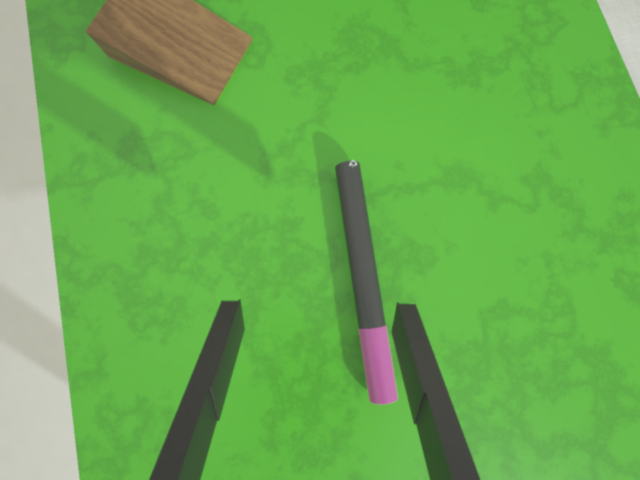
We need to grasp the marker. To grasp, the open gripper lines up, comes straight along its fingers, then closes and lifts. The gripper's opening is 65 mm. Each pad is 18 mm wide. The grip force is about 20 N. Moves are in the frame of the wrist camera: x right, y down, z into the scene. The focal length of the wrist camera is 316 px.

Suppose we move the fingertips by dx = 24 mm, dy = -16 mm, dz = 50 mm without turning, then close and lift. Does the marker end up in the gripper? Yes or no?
Yes
